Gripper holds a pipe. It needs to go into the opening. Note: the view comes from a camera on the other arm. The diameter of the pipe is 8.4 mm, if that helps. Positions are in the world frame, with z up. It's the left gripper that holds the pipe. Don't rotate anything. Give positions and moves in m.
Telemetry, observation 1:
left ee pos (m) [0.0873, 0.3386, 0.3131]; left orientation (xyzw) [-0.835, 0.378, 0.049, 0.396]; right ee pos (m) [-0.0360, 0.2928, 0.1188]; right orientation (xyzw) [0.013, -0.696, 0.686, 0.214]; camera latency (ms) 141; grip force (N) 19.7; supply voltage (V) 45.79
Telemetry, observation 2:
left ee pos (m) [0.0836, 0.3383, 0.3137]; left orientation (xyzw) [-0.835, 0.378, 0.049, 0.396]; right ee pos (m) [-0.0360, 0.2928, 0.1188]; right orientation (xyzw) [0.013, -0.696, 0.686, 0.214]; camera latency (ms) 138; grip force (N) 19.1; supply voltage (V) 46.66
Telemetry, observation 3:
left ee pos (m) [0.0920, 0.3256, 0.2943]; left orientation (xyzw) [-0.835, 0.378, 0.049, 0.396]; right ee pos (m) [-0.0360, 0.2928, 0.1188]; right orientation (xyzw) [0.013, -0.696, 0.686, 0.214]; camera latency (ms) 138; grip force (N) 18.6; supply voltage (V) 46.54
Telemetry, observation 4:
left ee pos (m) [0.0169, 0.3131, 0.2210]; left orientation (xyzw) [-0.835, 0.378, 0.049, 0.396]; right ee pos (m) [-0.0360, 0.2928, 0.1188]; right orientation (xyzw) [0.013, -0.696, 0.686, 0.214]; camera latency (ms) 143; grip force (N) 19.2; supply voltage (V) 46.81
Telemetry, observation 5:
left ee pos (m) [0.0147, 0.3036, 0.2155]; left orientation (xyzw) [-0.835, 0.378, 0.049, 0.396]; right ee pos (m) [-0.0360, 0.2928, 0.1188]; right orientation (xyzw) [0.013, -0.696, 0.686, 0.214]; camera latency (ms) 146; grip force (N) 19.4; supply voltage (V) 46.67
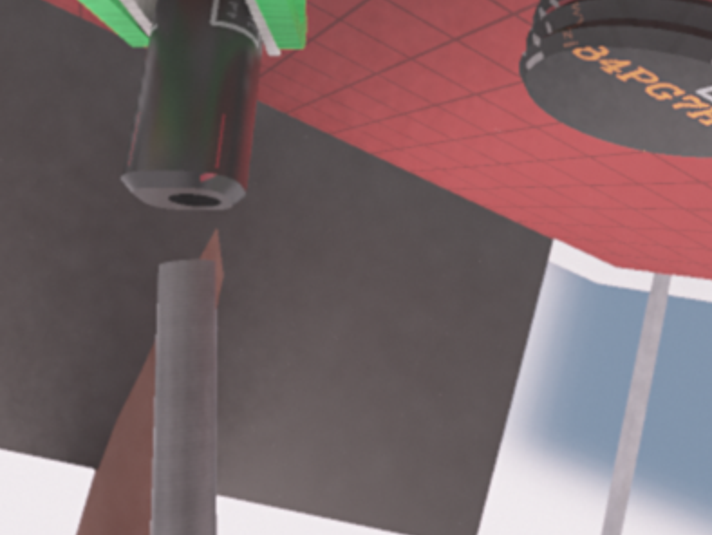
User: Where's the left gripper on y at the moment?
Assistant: 0.3036

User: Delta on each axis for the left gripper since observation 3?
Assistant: [-0.0773, -0.0220, -0.0788]
